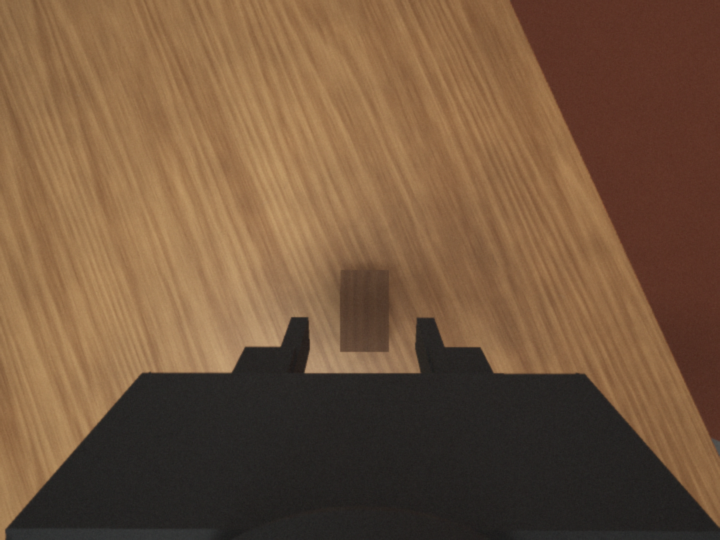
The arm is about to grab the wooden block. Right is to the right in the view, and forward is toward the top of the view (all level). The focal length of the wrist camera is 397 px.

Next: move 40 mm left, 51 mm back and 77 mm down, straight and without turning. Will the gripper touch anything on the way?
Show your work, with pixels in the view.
Path of the gripper's tip: (362, 331) to (295, 406)
Height above the table: 100 mm to 22 mm
Nothing is in the way.
Answer: No

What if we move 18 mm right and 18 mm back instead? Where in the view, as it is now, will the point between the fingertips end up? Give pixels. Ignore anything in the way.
(407, 376)

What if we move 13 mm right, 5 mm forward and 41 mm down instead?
(387, 315)
